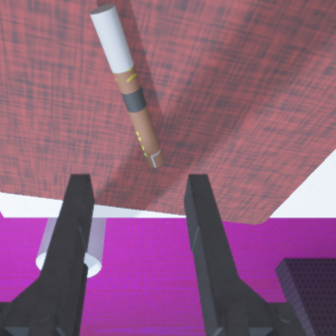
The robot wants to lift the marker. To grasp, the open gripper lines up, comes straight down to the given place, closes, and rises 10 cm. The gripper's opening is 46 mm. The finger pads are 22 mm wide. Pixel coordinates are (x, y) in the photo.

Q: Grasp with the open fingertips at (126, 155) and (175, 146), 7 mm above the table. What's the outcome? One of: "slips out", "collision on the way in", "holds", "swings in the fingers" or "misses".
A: holds
